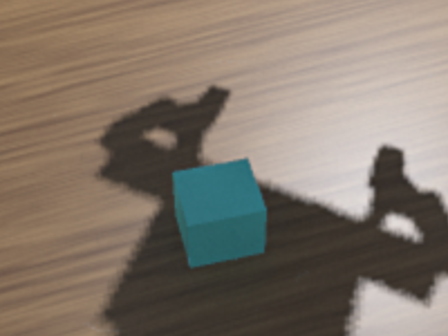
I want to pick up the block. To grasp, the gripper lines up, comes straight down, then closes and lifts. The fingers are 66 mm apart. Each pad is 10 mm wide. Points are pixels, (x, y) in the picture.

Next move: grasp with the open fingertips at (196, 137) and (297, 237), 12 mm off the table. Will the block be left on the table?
Yes.
